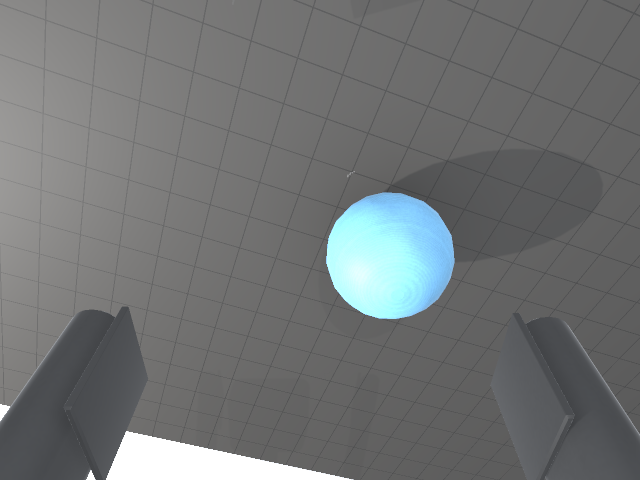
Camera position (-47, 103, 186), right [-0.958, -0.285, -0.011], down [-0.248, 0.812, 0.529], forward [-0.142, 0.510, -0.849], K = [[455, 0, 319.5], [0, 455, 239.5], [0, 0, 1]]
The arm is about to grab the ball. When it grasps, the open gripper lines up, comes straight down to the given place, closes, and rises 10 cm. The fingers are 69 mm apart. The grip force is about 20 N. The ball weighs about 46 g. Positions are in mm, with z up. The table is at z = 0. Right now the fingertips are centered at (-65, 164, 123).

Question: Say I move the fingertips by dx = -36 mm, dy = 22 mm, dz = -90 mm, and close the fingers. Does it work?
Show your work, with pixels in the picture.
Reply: Open fingertips: (306, 236) and (481, 239)
Their height above the table: 32 mm
Way in: clear.
The fingers overlap it by 20 mm from their tips.
Width at the pads: 50 mm
Once gripped, the pads press on it about 10° from head-on.
Weight: about 46 g
Center of mass: (389, 255), 12 mm horizontally from the middle of where it's gripped
The pads can hold that.
Answer: Yes.
